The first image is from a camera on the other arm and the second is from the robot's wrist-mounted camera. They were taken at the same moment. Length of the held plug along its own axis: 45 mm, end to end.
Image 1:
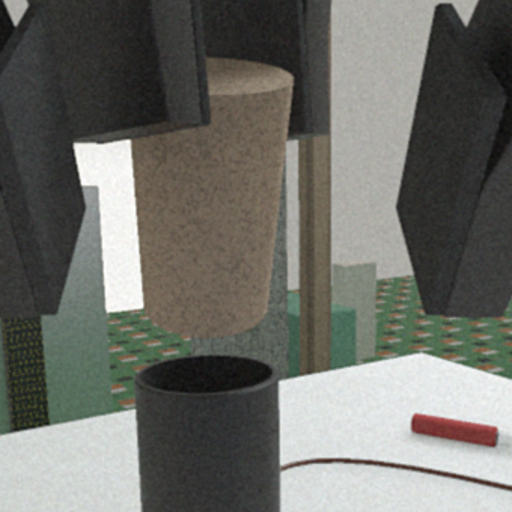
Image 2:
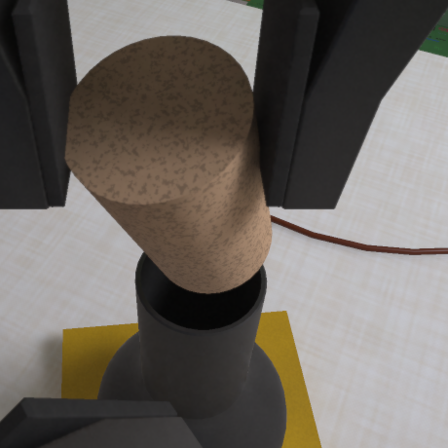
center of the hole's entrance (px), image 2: [200, 275]
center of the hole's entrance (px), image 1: [206, 372]
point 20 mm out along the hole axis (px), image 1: [203, 275]
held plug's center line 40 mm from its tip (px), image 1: [209, 104]
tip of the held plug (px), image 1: [205, 303]
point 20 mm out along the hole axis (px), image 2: [205, 219]
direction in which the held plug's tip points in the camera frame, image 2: [0.25, 0.44, 0.86]
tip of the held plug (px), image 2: [210, 234]
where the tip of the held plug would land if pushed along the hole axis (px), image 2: [207, 272]
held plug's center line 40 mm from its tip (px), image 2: [162, 132]

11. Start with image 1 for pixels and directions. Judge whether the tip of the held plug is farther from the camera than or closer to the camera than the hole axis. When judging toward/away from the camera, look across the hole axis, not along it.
farther

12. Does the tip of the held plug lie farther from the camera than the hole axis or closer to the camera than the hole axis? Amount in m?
farther, 0.0017 m
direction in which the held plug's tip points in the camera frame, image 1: [-0.04, 0.86, 0.50]

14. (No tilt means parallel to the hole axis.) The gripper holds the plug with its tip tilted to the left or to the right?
The tip is tilted to the left.
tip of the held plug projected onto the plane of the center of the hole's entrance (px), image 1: [207, 370]
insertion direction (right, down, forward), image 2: [0.00, 0.66, 0.75]

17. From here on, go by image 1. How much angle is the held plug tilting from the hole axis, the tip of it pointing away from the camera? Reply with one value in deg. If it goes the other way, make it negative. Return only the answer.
+20

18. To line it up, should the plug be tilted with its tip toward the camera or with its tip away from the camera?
Tilt it 20° with its tip toward the camera.

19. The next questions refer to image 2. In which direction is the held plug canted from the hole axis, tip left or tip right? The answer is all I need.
right

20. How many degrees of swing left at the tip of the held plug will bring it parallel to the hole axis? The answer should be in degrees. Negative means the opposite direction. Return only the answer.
+12

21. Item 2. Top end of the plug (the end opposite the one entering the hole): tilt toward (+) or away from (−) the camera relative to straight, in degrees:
16°
